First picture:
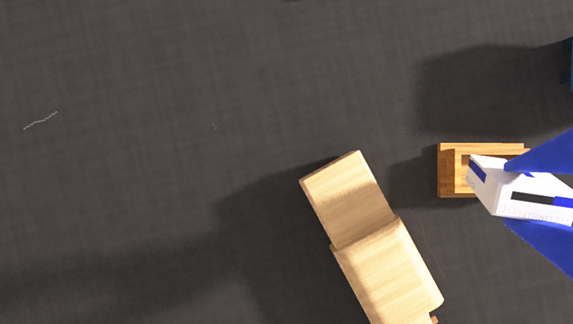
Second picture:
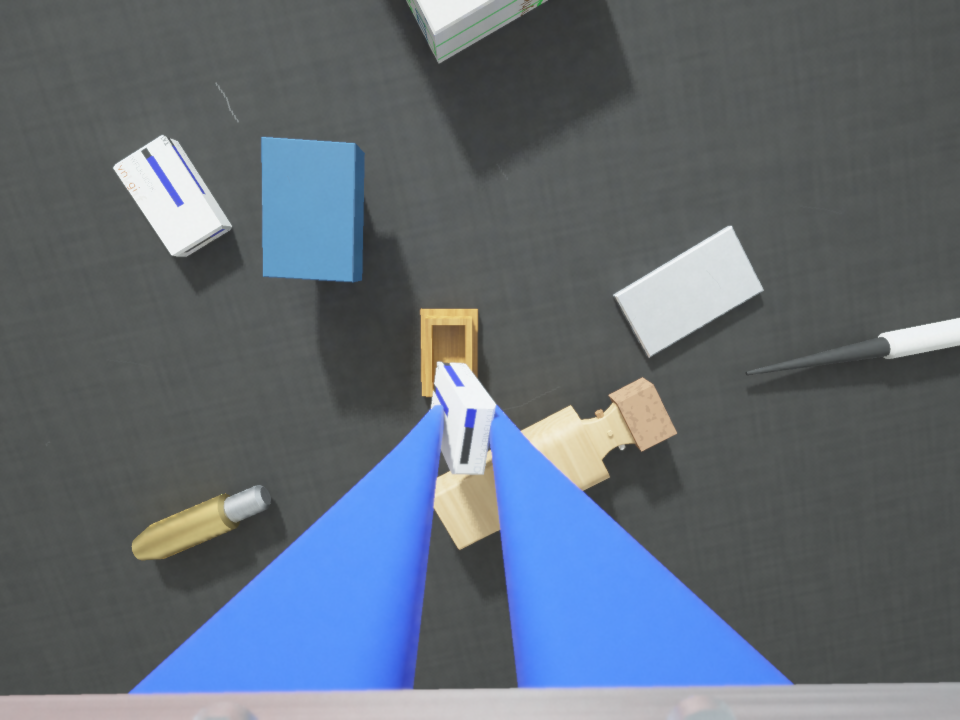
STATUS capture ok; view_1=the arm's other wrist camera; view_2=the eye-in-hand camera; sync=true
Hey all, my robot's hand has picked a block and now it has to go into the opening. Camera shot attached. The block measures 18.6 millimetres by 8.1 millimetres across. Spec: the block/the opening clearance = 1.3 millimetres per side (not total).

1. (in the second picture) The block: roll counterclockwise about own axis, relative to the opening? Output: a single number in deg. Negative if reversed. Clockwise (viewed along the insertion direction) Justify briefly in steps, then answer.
Across its tip, its midline runs from [435, 392] to [457, 393]
Matched to the opening, that would run from [435, 393] to [457, 391]
So it's rolled about 7° clockwise
Final answer: -7
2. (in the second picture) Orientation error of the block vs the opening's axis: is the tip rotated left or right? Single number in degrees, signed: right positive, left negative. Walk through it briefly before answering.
Tip at [446, 392]
30 mm back along its center line: [472, 438]
If it were straight, that would be at [442, 422]
The difference has a component of 30.3 px right
At about 4.21 px/mm, that's 30.3 / 4.21 = 7.2 mm
Its rear end leans asin(7.2 / 30) = 14° that way, so its tip points left
Final answer: -14
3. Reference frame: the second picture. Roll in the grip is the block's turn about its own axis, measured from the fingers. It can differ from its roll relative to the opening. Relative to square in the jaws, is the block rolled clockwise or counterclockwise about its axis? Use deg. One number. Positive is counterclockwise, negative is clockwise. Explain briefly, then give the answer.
Across its tip, its midline runs from [435, 392] to [457, 393]
Square in the fingers, that would run from [435, 393] to [457, 391]
So it's rolled about 9° clockwise
Final answer: -9
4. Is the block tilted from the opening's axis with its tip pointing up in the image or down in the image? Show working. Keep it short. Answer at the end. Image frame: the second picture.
Tip at [446, 392]
30 mm back along its center line: [472, 438]
If it were straight, that would be at [442, 422]
The difference has a component of 18.1 px down in the image
At about 4.04 px/mm, that's 18.1 / 4.04 = 4.5 mm
Its rear end leans asin(4.5 / 30) = 9° that way, so its tip points up in the image
Final answer: Up
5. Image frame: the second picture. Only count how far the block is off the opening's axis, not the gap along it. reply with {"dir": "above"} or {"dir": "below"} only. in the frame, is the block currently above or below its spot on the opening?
{"dir": "below"}
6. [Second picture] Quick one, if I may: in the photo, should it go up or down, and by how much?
Up, 6.7 mm
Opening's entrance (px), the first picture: [492, 170]
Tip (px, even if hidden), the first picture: [499, 171]
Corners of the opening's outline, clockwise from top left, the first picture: [461, 154], [523, 154], [523, 186], [461, 186]
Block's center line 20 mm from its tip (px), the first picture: [520, 191]
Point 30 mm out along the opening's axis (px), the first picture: [539, 172]
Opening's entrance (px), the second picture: [448, 357]
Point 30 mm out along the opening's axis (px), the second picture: [445, 377]
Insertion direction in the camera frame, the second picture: [-0.02, -0.19, 0.98]
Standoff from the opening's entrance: 19.8 mm
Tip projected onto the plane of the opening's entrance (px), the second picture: [448, 378]
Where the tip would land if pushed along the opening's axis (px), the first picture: [472, 170]
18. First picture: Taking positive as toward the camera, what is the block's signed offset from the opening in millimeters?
+6.7 mm
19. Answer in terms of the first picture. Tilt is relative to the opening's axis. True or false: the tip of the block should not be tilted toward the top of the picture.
True
